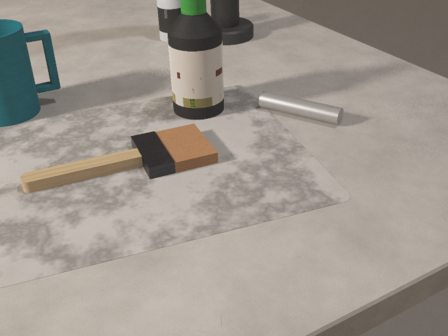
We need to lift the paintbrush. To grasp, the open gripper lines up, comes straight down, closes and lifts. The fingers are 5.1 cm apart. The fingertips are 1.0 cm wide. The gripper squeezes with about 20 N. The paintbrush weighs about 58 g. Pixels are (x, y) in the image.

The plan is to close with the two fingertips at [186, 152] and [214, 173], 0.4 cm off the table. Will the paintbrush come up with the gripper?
No
